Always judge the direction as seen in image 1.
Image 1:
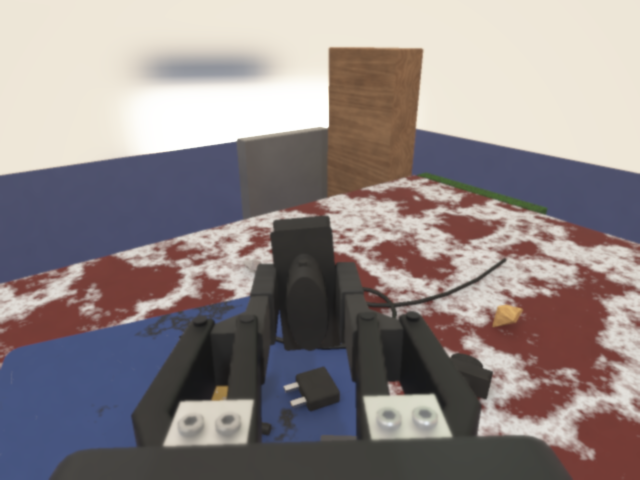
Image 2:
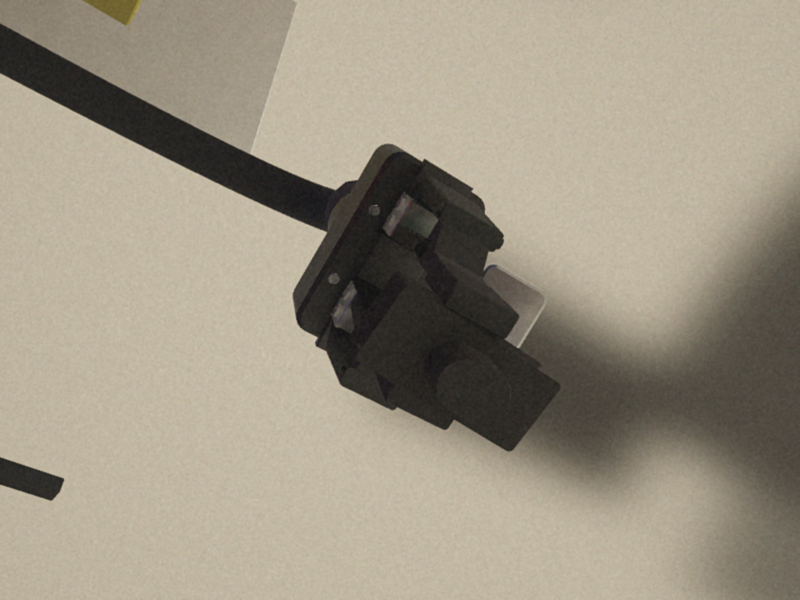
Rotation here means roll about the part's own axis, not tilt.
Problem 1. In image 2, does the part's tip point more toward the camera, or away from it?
Toward
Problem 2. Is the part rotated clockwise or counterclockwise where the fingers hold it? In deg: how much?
Counterclockwise, 4°
